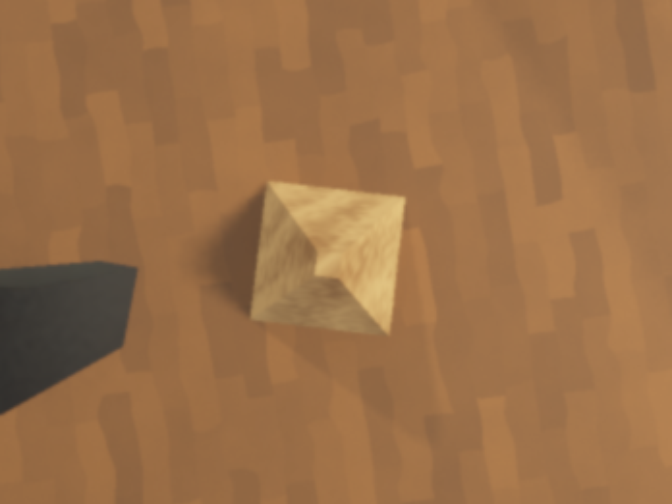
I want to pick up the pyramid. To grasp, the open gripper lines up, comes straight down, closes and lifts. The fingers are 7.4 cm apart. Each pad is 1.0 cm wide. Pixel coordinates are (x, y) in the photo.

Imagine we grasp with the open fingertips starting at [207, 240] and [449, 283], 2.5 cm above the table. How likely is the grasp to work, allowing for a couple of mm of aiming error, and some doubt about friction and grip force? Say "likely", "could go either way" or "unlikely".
could go either way
